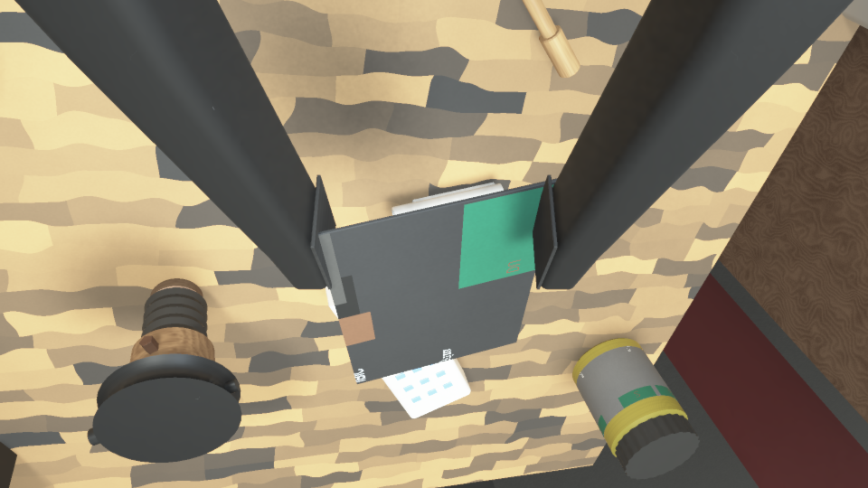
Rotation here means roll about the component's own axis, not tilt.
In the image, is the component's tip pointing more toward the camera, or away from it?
away

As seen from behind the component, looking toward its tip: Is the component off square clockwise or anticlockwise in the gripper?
anticlockwise

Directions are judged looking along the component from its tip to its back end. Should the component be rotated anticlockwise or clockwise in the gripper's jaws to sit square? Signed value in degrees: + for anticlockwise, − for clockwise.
16

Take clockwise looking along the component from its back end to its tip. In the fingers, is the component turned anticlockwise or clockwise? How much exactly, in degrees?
16 deg anticlockwise

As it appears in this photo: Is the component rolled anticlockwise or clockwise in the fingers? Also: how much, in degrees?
16 deg anticlockwise
